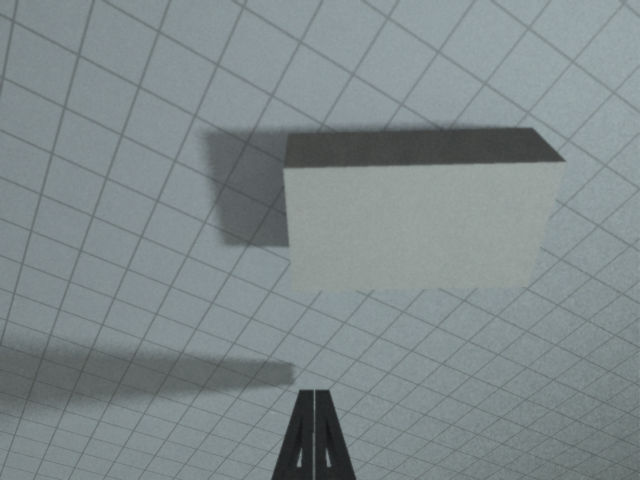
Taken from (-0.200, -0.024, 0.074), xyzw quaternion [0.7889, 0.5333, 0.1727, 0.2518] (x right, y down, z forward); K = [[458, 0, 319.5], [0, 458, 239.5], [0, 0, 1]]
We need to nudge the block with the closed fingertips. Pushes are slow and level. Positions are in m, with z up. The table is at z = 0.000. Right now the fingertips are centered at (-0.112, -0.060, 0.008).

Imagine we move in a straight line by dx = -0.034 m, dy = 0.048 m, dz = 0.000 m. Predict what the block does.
It slides, and turns counterclockwise by about 30° (seen from above).

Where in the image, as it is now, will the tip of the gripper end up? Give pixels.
(493, 227)

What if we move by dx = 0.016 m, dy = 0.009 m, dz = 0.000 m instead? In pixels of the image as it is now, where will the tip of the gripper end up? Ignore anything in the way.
(369, 427)

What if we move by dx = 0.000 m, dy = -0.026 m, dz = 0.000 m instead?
(218, 424)

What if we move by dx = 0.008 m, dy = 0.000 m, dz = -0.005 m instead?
(326, 401)
